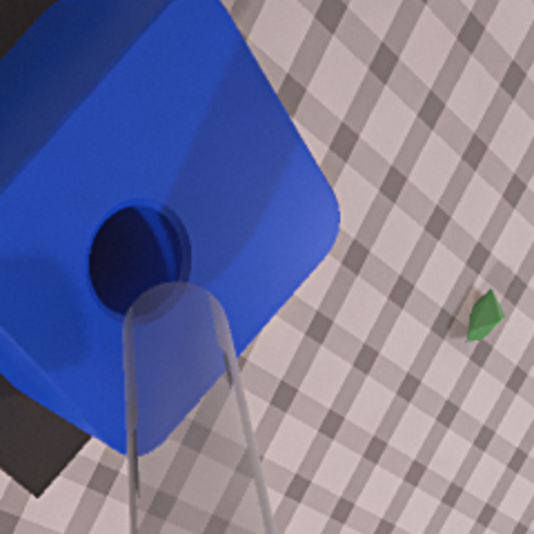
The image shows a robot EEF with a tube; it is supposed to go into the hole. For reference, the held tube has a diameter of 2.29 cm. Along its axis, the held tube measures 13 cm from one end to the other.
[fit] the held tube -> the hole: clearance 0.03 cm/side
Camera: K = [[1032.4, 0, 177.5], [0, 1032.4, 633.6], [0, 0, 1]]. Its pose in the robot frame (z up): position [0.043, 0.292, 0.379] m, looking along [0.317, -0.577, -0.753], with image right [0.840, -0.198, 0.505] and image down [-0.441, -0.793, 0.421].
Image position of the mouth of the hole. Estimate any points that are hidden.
[139, 263]
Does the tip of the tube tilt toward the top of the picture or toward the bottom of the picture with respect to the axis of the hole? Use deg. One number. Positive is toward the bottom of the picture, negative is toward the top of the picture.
-20
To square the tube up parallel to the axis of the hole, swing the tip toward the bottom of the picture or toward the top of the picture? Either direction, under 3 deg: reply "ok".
Down
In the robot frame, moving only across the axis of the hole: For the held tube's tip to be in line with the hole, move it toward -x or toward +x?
+x
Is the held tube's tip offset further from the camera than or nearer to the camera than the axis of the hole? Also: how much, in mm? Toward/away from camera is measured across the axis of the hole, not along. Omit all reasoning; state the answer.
Further, 5.2 mm
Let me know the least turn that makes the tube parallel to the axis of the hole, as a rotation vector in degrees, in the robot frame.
[-4, 28, 0]
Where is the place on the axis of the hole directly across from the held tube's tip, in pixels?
[172, 273]
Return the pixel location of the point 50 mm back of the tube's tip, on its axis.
[191, 448]
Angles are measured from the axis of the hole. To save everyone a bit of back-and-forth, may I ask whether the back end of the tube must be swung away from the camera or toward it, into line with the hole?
Away
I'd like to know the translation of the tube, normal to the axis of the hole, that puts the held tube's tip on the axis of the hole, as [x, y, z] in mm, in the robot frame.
[2.2, 12.0, 0.0]
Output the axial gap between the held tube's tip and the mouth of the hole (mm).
14.4 mm
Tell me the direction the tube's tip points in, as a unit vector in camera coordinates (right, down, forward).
[-0.06, -0.64, 0.77]
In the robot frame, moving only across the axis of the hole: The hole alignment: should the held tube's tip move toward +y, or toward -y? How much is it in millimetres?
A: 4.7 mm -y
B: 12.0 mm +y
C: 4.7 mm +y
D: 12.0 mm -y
B
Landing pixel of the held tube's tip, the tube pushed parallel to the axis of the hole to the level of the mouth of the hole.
[143, 319]
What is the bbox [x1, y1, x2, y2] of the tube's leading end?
[127, 285, 222, 376]
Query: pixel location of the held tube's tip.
[175, 332]
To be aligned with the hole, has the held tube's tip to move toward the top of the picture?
Yes
